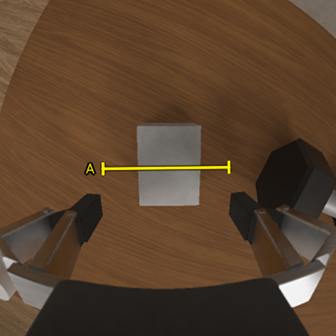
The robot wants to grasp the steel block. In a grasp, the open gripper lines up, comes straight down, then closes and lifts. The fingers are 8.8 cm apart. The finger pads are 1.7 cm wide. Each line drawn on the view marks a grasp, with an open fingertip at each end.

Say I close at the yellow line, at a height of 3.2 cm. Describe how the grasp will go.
It's held firmly, and lifts cleanly.
